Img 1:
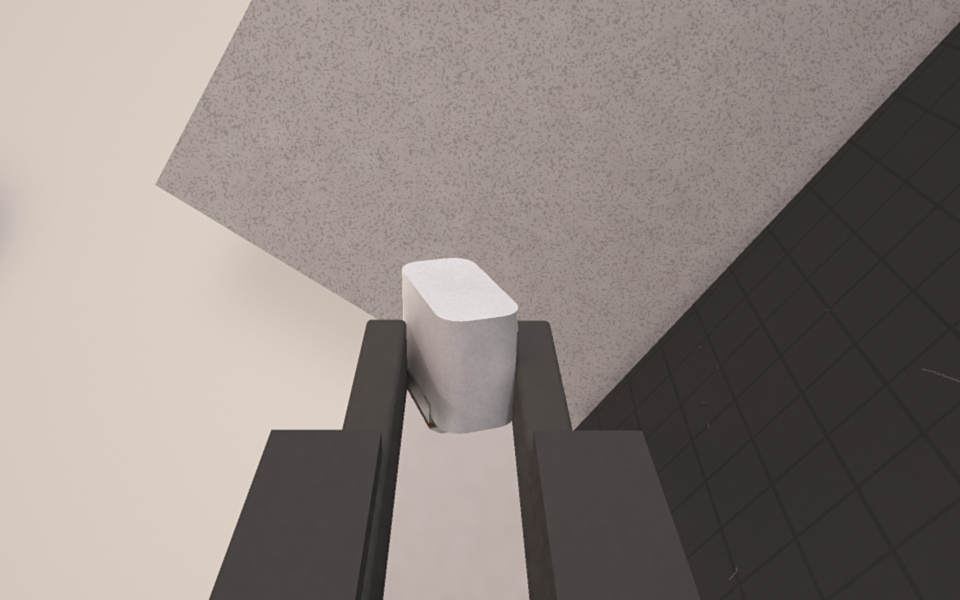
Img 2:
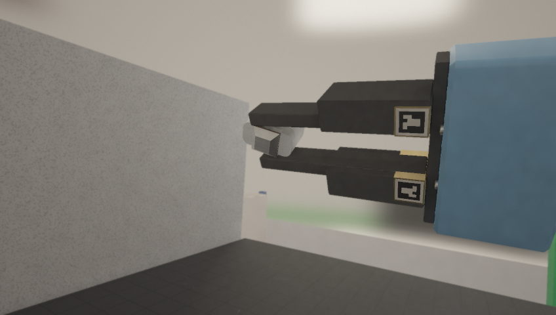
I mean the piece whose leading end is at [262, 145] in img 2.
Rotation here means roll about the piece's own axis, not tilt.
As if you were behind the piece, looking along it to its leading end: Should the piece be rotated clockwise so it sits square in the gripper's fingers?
Yes
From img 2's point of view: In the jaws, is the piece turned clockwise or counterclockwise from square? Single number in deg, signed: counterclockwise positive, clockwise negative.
-19
